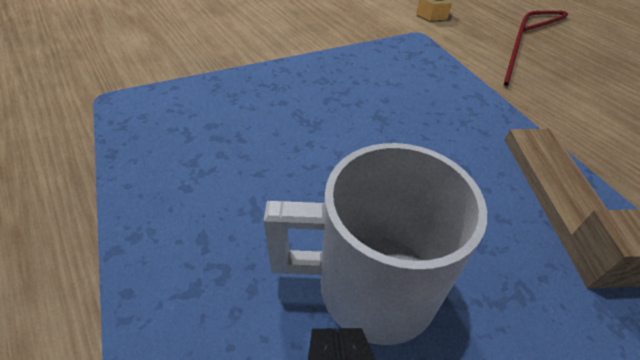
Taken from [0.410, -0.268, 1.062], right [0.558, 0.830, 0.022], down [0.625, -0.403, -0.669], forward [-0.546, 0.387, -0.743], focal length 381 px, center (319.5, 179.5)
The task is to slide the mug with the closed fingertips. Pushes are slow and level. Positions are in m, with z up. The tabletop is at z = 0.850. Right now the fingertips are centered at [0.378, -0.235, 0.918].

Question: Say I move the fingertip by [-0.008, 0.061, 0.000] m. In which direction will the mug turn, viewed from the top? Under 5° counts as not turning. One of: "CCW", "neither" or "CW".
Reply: CCW

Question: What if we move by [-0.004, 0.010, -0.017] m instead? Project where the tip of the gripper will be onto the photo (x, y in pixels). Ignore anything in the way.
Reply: [349, 345]

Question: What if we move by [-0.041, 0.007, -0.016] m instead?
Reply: [294, 279]

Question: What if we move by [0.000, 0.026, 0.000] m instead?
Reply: [391, 316]
